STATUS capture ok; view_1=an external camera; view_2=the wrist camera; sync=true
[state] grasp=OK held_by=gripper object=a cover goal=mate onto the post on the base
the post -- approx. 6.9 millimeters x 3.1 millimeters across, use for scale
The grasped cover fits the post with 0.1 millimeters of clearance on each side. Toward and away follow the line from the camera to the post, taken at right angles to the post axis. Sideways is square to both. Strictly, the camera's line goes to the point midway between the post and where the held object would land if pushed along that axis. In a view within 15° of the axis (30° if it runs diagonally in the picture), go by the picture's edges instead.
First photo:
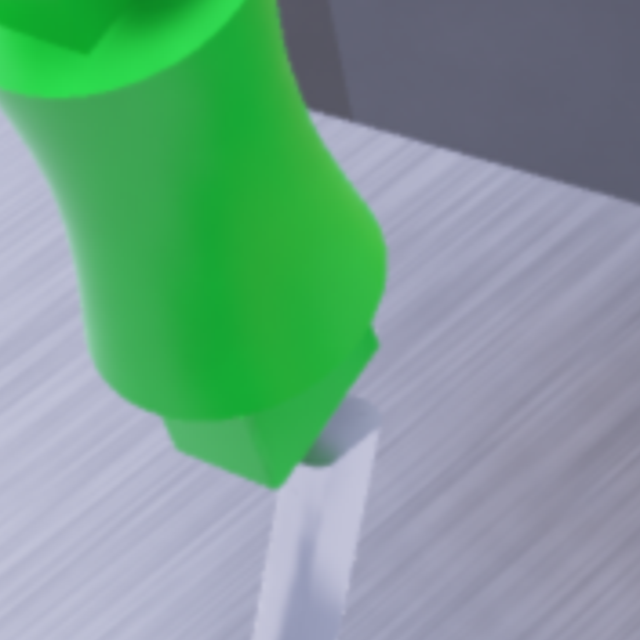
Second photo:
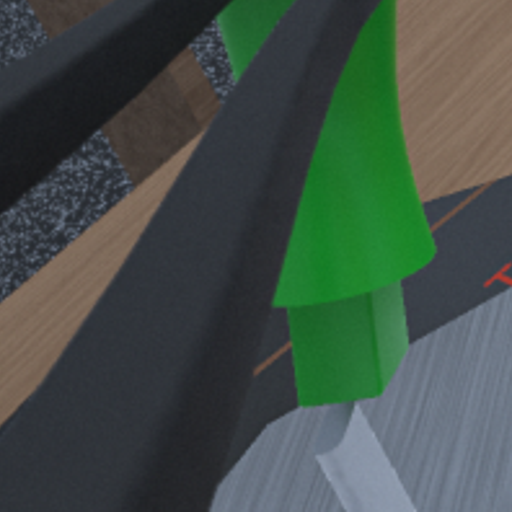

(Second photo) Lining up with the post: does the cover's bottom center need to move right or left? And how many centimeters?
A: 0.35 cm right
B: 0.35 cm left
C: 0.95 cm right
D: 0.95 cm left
B
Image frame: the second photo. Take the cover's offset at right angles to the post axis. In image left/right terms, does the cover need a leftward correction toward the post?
Yes
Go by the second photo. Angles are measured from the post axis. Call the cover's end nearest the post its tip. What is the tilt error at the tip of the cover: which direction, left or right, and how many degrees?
Left, 19.5°
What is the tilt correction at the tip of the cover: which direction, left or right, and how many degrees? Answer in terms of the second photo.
Right, 19.5°
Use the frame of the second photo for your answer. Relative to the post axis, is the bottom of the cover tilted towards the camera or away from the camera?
Towards
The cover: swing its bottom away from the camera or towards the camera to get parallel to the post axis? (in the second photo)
Away
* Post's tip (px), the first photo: (334, 432)
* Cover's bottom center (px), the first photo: (278, 397)
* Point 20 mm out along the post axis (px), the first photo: (383, 176)
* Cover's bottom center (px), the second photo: (356, 378)
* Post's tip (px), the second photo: (334, 425)
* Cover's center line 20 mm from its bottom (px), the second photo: (329, 166)
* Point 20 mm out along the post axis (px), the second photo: (239, 256)
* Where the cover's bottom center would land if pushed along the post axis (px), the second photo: (367, 398)
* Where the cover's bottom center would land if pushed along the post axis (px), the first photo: (272, 428)
